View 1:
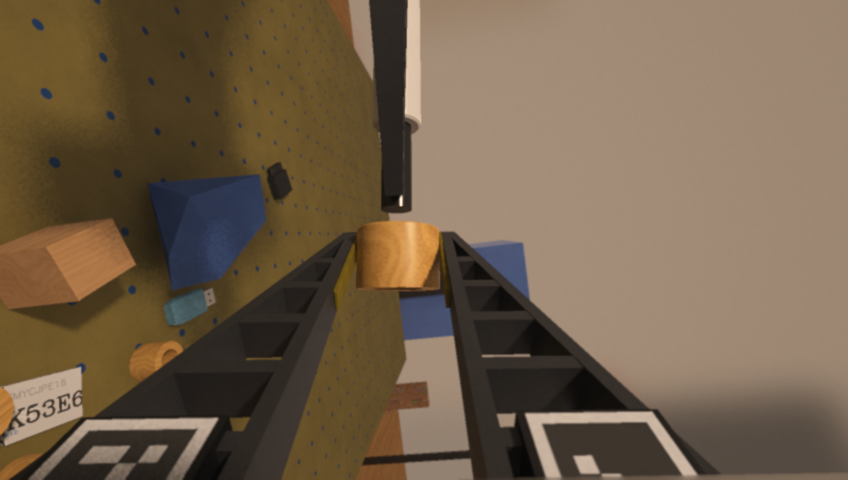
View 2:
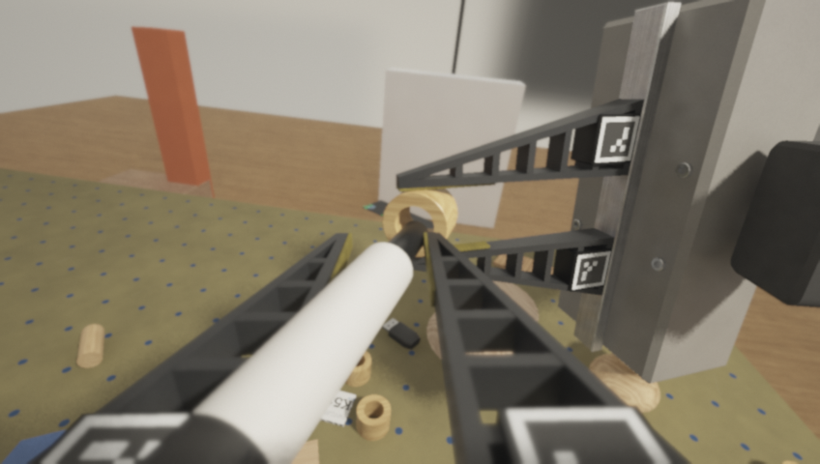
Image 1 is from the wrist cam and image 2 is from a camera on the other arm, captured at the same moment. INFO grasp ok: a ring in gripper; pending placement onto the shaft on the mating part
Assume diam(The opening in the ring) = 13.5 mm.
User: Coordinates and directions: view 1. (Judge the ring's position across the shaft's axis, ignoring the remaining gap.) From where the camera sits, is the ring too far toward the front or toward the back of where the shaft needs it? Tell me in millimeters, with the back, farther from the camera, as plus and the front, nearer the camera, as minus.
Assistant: +2.0 mm
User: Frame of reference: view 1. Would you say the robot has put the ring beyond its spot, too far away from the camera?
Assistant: Yes
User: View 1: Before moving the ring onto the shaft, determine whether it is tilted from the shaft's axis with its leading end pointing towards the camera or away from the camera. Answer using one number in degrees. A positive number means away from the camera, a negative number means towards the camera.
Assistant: 0
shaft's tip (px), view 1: [396, 209]
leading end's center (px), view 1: [398, 229]
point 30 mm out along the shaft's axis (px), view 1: [396, 321]
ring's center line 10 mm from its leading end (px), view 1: [398, 265]
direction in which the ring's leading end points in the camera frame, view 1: [-0.01, -0.98, 0.18]
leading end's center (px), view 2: [414, 226]
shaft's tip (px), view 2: [415, 233]
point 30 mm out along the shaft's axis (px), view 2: [438, 206]
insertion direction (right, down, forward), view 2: [-0.31, 0.34, -0.89]
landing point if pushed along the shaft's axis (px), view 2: [409, 231]
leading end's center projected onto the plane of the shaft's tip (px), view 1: [398, 211]
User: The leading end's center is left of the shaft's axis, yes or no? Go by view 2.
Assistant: yes
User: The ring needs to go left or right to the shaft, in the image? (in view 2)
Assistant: Right
